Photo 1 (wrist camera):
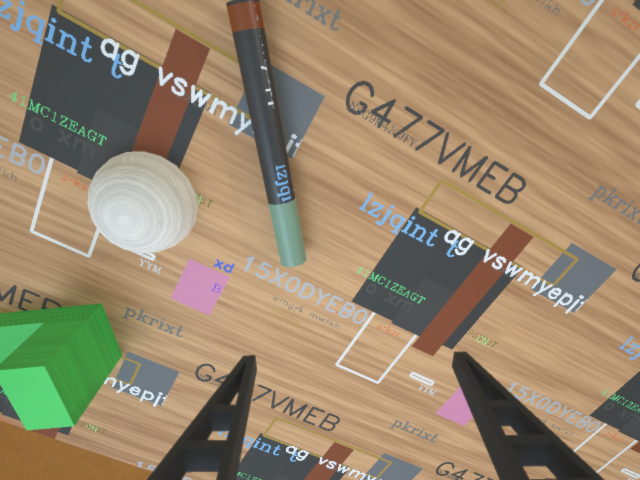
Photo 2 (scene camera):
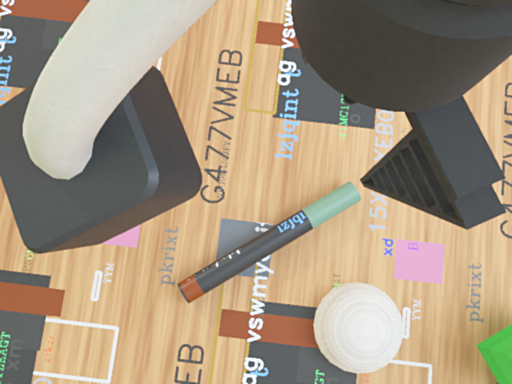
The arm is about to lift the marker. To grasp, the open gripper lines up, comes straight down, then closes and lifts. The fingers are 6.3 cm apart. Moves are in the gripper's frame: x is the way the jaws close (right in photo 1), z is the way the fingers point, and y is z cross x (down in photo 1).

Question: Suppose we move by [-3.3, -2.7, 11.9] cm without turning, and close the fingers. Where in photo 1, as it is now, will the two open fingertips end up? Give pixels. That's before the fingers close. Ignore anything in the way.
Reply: [224, 182] and [335, 180]

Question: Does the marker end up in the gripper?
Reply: Yes.
